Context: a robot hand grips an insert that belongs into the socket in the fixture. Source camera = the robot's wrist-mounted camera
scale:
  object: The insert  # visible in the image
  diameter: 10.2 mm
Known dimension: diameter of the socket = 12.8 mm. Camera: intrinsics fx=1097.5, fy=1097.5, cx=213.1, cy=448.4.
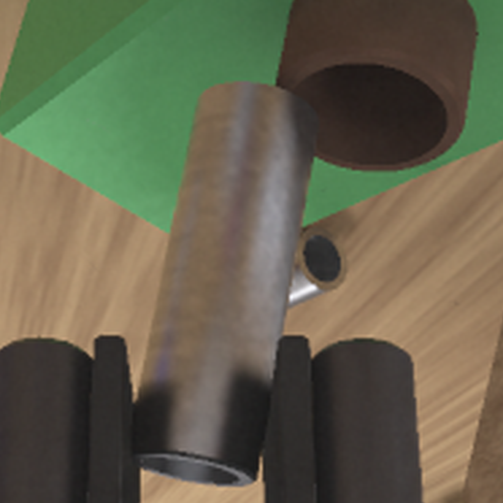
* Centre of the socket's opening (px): (366, 117)
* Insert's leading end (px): (257, 116)
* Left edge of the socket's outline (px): (288, 103)
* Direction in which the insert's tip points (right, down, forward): [0.18, -0.96, 0.21]
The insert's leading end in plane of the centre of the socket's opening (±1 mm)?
Yes
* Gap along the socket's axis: 1 mm
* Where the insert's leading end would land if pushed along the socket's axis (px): (259, 109)
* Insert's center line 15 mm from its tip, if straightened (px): (223, 278)
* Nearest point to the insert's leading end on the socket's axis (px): (365, 125)
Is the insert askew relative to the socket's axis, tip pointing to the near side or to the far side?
Near side
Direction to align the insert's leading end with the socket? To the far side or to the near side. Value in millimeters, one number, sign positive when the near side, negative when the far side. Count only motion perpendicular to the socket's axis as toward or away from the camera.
1
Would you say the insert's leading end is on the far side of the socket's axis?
Yes
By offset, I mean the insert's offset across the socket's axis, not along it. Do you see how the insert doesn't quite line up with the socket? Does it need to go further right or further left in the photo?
It needs to go further right.
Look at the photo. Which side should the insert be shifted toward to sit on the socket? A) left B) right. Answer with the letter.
B
